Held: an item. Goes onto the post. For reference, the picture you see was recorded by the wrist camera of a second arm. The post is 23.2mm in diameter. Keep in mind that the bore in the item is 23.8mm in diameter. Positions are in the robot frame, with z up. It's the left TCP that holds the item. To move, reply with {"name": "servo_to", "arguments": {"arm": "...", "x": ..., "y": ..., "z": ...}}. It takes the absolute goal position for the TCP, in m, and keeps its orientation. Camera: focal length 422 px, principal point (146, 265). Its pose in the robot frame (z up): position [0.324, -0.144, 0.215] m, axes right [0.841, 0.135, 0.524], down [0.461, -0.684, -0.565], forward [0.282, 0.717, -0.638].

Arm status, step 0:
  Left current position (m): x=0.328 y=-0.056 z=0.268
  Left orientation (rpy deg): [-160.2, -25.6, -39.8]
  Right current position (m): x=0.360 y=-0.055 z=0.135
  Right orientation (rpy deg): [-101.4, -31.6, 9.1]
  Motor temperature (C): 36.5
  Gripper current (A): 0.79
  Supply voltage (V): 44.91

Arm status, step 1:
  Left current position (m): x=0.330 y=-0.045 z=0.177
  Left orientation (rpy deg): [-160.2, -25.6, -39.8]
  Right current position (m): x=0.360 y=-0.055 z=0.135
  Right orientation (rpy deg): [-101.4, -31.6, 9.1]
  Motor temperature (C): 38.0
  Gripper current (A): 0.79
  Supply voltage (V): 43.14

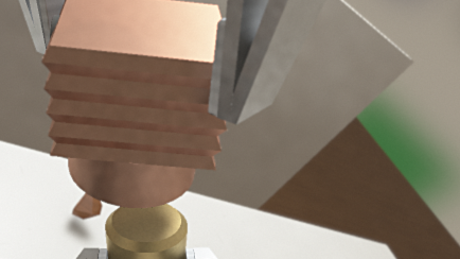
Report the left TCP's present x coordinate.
0.330 m
